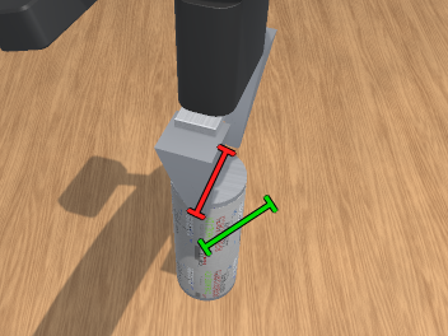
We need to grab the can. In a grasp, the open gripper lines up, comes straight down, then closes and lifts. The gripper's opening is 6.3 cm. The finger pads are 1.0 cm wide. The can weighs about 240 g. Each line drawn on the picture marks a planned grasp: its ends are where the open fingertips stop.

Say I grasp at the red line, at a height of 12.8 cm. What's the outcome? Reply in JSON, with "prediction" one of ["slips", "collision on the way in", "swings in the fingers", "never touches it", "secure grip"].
{"prediction": "secure grip"}
